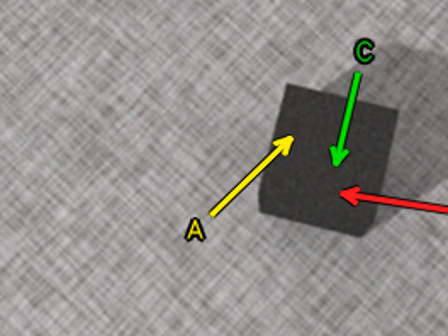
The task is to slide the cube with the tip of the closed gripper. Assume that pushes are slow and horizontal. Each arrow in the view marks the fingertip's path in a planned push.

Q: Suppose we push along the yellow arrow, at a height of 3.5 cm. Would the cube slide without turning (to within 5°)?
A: No
